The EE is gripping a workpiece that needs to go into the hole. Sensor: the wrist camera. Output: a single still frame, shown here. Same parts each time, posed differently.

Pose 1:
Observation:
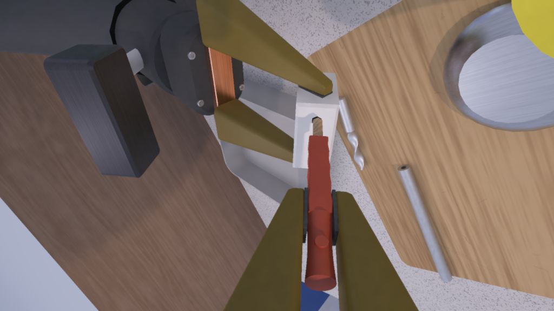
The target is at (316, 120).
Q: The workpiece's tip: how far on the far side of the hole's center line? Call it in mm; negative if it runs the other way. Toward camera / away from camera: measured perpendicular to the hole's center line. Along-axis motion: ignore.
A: -4
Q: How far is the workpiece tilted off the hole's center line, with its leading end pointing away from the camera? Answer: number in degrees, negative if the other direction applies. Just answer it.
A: 0
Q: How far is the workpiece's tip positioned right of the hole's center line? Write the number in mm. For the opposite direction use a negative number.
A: 0

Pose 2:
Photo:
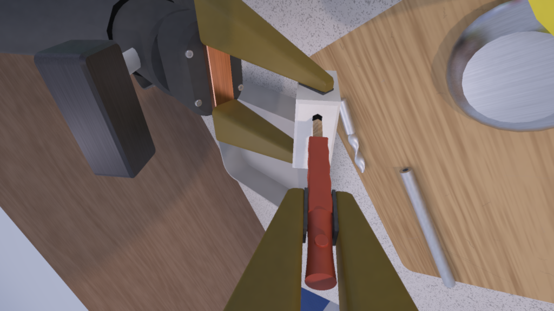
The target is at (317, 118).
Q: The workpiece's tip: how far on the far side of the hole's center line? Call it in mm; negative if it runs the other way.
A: 0
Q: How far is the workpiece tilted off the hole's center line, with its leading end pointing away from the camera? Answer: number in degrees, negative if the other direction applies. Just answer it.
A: 0
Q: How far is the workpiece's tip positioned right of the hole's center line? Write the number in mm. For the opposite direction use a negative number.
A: 0

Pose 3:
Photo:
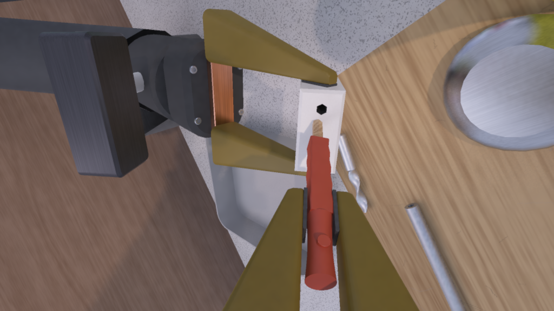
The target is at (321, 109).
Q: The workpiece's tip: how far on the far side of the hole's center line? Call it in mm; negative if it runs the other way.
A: 5
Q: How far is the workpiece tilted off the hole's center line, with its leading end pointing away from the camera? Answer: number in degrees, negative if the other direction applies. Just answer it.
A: -14
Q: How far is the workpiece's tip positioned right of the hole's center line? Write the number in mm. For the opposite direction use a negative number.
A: -3

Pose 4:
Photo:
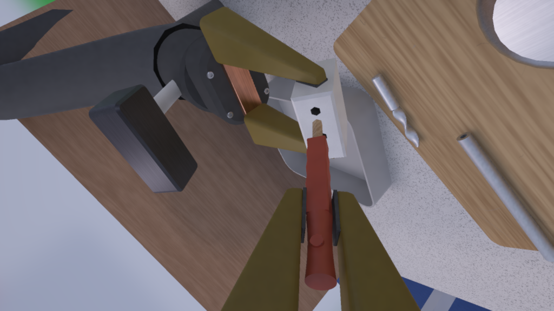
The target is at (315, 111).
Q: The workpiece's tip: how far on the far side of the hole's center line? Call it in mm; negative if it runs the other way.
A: 0
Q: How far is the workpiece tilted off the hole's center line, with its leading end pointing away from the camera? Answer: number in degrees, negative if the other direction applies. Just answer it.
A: 5
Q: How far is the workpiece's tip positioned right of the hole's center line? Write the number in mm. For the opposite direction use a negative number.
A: 2

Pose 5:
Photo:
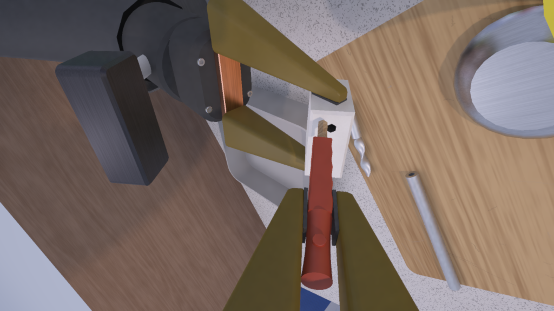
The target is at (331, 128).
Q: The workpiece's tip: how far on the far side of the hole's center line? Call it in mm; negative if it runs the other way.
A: -5
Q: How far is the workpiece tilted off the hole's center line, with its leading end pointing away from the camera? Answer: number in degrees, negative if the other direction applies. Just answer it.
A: 1
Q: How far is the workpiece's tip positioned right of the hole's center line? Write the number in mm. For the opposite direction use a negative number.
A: -4
